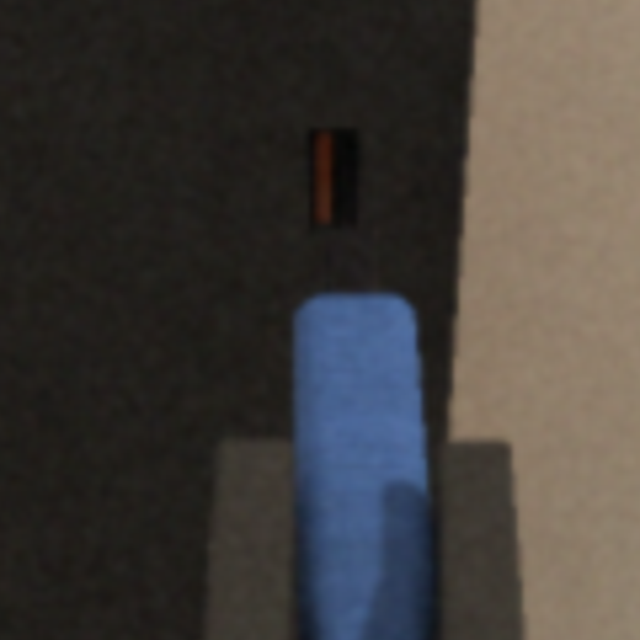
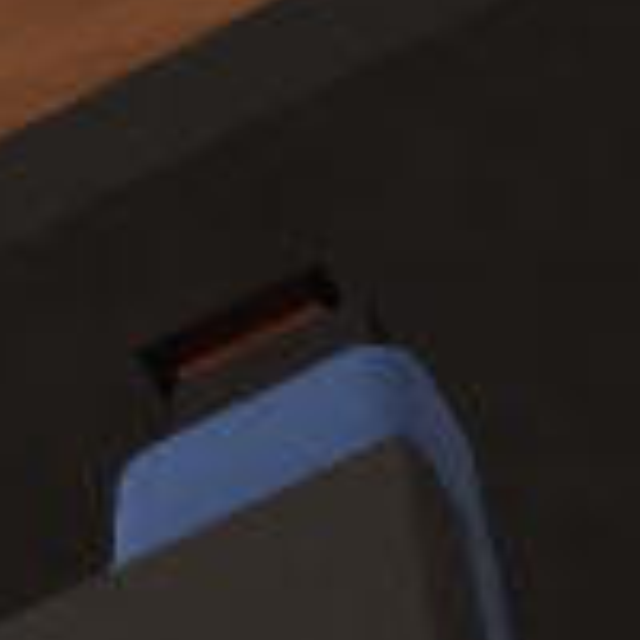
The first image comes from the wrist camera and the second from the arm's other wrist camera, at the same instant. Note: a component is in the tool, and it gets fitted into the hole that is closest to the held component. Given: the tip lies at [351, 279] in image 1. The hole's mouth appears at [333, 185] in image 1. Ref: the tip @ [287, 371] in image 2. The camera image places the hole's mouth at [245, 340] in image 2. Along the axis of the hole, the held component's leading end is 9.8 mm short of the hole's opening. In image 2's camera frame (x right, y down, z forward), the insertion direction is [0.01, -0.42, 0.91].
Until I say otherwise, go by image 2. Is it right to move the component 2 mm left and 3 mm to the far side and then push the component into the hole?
Yes. It's already straight, so go ahead.
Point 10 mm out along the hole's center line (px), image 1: [332, 252]
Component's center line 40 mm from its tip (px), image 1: [365, 615]
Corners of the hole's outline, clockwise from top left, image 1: [306, 127], [360, 128], [359, 239], [308, 238]
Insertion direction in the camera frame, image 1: [0.00, -0.75, 0.66]
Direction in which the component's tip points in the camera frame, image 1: [-0.04, -0.75, 0.65]
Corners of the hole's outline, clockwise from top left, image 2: [132, 352], [320, 261], [358, 328], [172, 416]
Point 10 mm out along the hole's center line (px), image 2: [250, 421]
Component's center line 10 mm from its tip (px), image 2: [292, 455]
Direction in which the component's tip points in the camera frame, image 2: [0.03, -0.39, 0.92]
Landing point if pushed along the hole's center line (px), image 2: [280, 293]
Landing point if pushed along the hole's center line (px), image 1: [352, 213]

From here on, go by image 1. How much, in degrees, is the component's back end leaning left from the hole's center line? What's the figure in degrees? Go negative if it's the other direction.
-2
